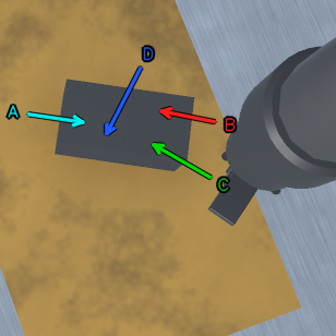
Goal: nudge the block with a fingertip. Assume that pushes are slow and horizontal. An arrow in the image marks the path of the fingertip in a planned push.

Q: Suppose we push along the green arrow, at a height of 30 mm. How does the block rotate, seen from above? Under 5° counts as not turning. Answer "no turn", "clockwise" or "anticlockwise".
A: no turn

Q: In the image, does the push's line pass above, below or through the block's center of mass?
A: Through it

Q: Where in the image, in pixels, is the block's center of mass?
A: (122, 126)

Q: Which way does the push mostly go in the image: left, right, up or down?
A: left
